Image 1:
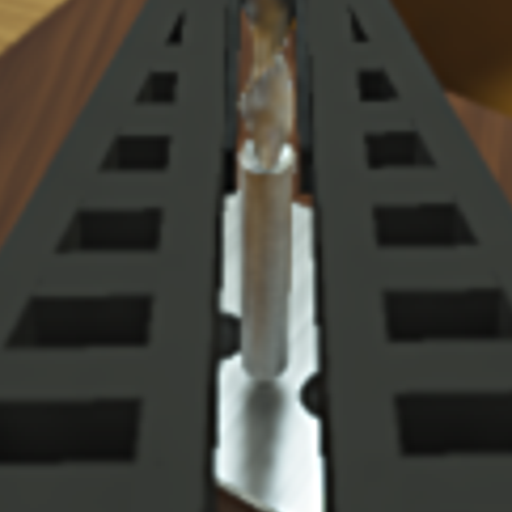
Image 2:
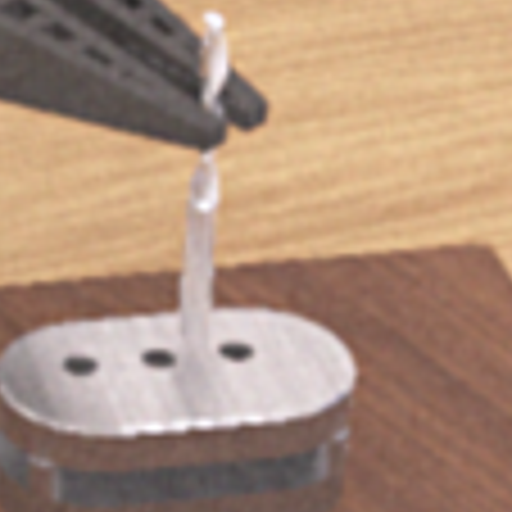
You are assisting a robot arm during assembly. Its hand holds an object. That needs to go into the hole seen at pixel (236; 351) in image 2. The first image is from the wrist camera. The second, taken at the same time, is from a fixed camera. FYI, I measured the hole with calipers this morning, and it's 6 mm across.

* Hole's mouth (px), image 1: (217, 335)
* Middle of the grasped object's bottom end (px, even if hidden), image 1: (265, 363)
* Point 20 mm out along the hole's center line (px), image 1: (214, 180)
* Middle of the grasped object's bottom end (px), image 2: (193, 335)
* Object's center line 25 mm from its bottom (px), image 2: (202, 203)
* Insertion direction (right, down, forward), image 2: [0.05, 0.87, 0.49]
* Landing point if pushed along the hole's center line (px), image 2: (192, 348)
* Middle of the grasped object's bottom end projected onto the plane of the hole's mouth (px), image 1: (265, 381)
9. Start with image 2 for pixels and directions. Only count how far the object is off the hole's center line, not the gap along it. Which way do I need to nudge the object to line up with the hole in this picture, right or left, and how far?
Right, 7.0 mm
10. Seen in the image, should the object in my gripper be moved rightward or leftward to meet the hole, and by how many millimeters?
Rightward, 7.0 mm
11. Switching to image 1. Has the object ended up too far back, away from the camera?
No
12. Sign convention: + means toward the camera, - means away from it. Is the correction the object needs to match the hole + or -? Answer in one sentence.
The correction is -.
